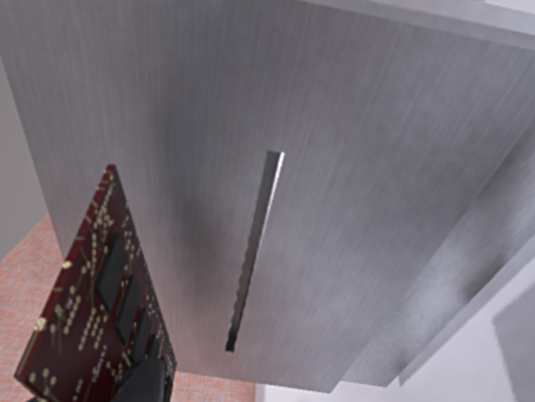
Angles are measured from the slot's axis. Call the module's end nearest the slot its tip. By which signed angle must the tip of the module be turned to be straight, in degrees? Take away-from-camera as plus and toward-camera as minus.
+2°
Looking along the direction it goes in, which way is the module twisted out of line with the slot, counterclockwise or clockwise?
It's twisted 8° counterclockwise out of line.
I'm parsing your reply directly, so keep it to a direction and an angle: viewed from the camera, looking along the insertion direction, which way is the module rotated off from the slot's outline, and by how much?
counterclockwise 8°
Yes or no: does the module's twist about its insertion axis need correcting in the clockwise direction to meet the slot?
Yes
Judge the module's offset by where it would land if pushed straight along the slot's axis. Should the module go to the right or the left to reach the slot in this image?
The right
